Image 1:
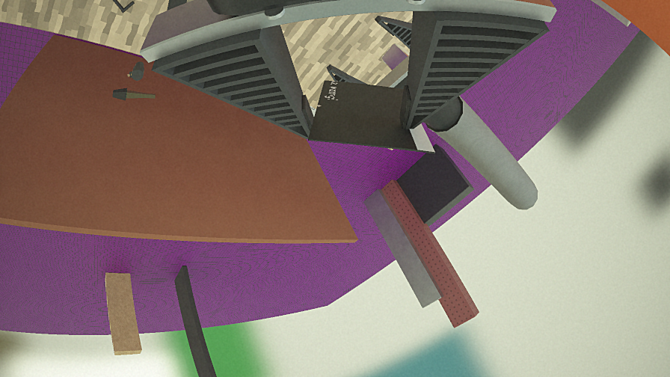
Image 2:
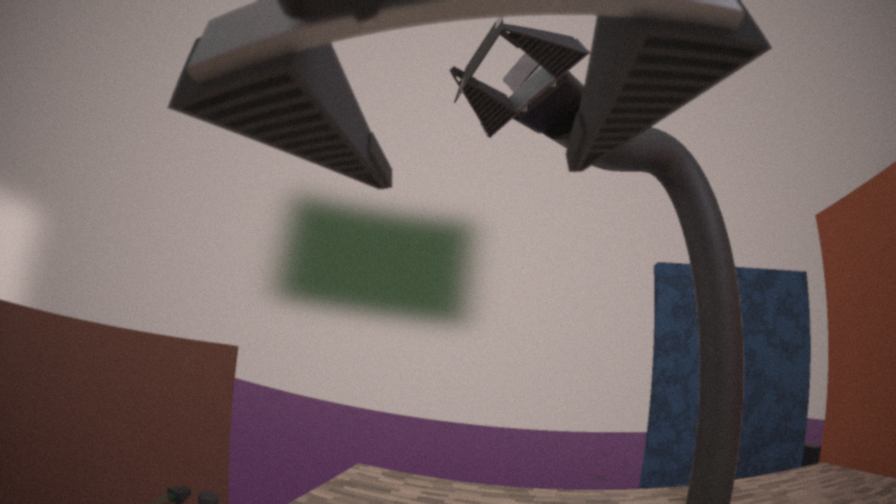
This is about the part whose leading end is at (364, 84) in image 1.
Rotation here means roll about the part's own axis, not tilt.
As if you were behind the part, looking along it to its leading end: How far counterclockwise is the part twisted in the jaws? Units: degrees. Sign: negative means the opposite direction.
-12

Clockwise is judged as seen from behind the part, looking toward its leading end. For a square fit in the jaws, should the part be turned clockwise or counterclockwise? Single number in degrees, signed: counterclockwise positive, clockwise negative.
12

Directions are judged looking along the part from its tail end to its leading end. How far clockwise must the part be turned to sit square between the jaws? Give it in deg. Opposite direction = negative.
-12
